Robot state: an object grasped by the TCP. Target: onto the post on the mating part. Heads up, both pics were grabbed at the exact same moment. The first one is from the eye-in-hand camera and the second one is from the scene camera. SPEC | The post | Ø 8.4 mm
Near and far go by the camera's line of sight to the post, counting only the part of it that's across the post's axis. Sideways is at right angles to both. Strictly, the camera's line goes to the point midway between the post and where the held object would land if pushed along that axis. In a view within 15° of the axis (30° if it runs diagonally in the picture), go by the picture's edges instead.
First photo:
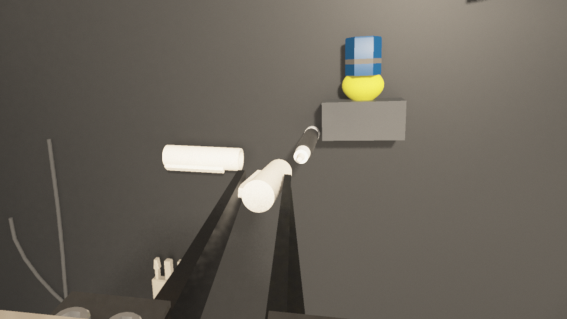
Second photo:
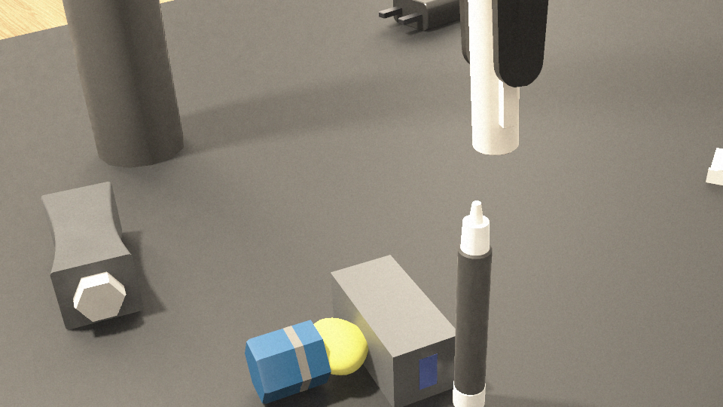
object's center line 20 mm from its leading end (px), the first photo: (270,181)
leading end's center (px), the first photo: (279,171)
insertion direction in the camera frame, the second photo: [0.04, 0.86, 0.51]

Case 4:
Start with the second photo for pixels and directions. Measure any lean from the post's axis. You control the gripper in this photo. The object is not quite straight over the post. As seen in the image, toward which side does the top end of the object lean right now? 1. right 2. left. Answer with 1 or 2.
2

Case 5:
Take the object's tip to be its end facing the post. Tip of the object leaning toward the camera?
No

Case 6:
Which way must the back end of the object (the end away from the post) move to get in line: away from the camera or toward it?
Away from the camera
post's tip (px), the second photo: (476,203)
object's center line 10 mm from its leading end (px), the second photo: (495,110)
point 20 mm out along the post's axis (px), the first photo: (294,169)

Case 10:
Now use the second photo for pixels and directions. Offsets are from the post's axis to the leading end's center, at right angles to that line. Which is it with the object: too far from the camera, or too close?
Too close to the camera, 5.5 mm.

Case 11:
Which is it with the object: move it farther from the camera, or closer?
Move it farther from the camera, 5.5 mm.
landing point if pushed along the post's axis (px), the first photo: (286,160)
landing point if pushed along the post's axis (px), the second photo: (492,213)
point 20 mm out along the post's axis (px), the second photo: (479,139)
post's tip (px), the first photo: (299,159)
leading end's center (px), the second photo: (495,144)
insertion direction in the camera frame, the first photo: [0.16, -0.25, 0.95]

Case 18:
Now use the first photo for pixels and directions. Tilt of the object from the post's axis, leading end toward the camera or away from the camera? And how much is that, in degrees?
away, 3°

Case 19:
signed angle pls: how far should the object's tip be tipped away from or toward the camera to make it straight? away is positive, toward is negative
-3°

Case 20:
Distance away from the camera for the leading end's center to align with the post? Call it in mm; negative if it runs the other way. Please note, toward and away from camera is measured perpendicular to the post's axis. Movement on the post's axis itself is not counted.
-4.0

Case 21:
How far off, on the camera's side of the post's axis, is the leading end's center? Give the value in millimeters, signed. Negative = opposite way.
-4.0
